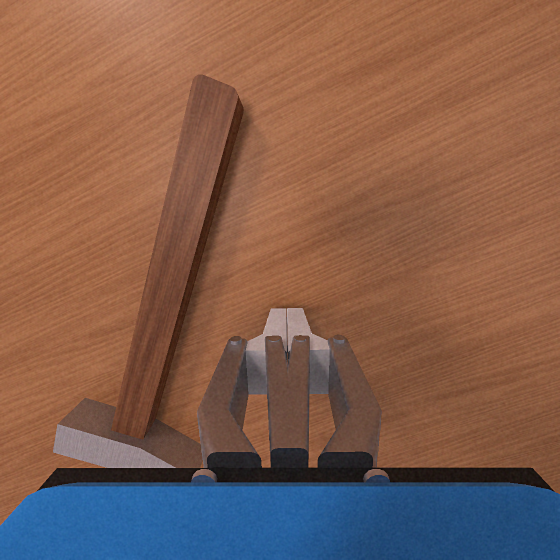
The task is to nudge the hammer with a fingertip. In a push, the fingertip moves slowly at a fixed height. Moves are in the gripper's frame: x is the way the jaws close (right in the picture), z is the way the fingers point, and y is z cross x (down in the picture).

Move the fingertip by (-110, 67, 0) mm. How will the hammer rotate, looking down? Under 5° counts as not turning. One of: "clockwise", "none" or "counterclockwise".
counterclockwise

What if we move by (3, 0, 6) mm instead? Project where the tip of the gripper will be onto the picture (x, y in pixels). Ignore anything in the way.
(292, 320)

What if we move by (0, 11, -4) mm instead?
(287, 347)

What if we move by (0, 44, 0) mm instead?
(288, 393)

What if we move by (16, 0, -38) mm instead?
(326, 364)

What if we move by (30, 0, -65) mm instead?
(386, 415)

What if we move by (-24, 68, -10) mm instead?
(247, 440)
